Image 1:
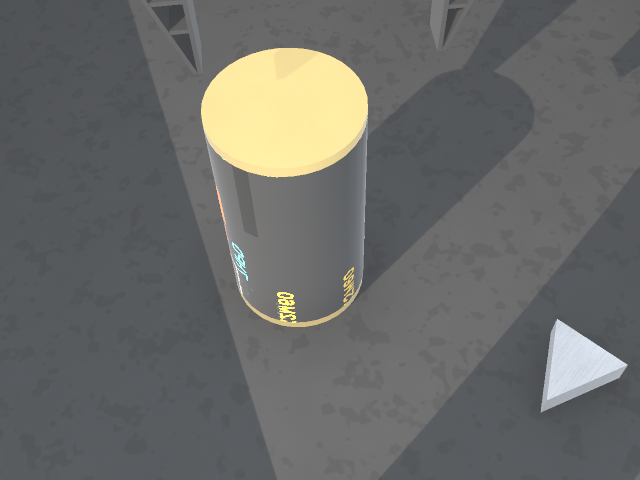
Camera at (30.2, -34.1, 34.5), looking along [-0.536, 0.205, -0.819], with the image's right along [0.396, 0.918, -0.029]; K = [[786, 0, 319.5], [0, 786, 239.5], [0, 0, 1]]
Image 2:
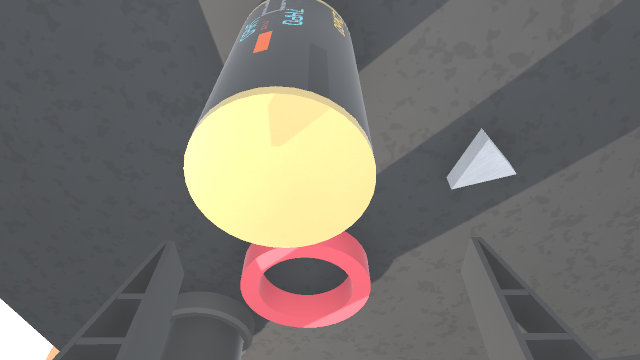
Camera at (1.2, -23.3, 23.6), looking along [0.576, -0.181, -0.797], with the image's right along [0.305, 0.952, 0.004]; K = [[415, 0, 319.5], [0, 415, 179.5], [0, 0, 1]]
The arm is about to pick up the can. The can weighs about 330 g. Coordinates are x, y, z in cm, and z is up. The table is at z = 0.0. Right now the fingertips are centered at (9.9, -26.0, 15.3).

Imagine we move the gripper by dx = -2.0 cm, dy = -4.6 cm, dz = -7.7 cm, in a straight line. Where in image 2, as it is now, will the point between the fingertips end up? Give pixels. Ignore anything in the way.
(205, 115)

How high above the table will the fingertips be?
7.6 cm

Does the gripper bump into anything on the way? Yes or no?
Yes

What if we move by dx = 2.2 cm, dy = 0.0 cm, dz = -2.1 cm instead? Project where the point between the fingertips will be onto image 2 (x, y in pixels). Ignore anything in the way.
(339, 252)

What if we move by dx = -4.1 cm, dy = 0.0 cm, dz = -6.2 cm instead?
(285, 49)

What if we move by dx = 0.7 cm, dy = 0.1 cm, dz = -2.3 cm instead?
(331, 219)

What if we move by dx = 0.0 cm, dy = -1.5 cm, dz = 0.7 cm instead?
(273, 286)
